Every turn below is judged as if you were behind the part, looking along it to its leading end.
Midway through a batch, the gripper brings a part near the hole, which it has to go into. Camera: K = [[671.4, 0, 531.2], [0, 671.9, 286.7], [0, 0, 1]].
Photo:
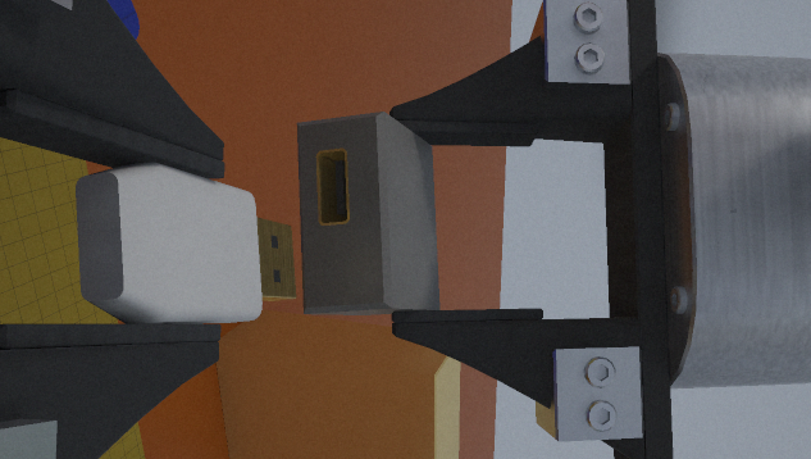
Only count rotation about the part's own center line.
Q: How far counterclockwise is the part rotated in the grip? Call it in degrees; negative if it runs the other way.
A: 5
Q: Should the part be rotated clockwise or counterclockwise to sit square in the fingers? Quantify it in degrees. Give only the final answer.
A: 5 degrees clockwise
